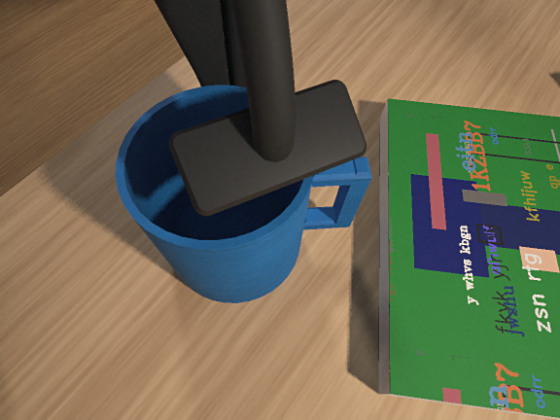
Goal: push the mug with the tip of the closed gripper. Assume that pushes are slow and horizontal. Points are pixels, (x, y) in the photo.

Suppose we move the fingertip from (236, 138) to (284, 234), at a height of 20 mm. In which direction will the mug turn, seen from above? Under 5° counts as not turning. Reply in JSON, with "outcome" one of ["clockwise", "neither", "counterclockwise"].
{"outcome": "clockwise"}
